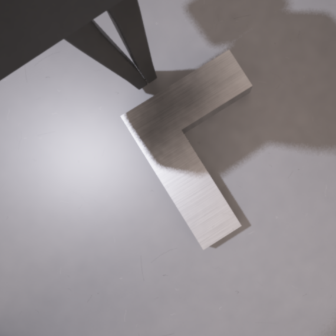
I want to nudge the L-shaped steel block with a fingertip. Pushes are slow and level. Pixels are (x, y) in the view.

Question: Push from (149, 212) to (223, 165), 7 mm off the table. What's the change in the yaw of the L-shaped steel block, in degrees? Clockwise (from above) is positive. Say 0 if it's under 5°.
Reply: -36

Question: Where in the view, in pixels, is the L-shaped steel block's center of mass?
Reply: (190, 143)
